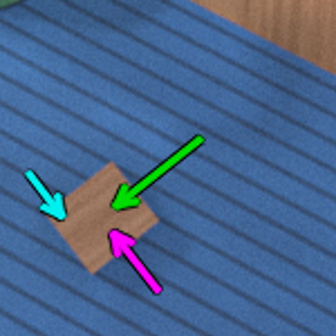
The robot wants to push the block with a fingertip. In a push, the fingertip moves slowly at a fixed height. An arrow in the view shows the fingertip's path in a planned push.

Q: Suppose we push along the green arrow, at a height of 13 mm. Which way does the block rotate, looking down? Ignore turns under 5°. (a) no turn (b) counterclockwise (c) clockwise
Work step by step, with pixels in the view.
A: The push goes from (199, 139) to (116, 205).
In the view, it goes mostly left.
The center of mass is at (101, 218).
The push's line passes through the center of mass.
Pushing left, through the center of mass, slides it with almost no turn.
Answer: a
